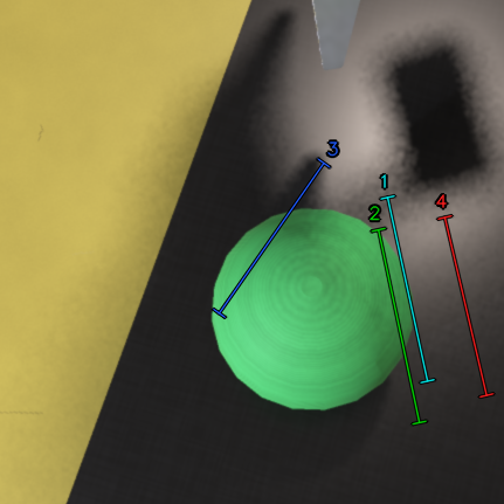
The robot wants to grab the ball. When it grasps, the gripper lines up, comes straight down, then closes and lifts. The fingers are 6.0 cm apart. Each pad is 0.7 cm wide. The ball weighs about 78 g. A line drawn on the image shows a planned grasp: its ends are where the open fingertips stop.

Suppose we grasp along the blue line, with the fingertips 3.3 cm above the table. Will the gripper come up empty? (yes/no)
yes
